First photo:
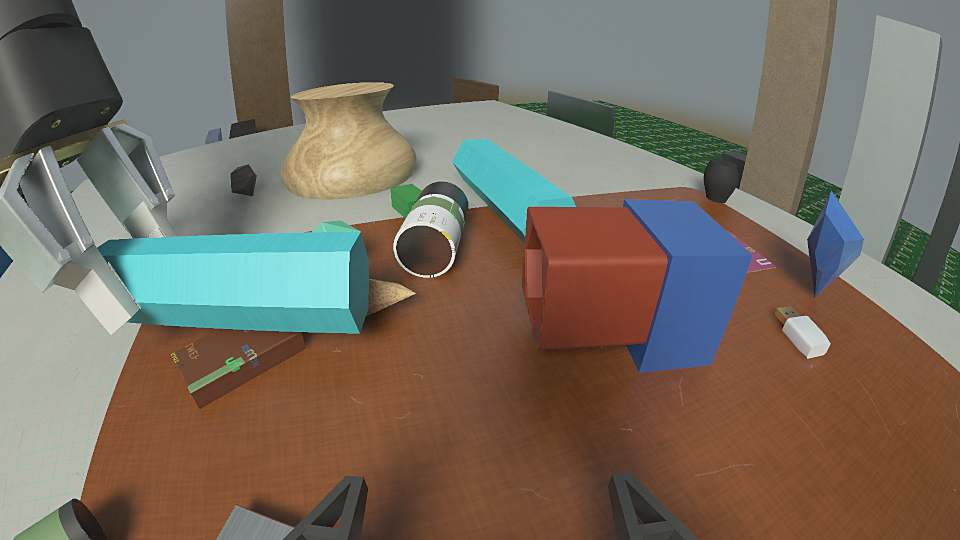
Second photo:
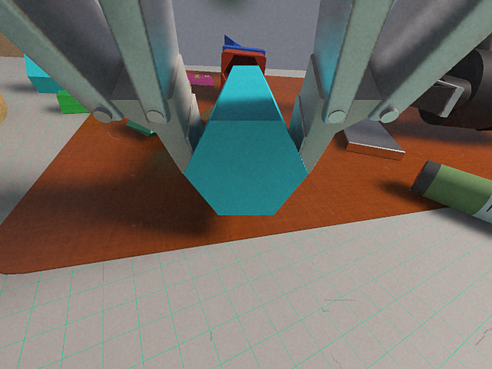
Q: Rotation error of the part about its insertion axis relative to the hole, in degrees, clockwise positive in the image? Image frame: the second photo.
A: -6
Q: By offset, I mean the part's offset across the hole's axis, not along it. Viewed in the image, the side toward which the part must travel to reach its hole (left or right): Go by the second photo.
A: Left
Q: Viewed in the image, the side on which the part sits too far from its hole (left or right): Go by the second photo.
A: Right
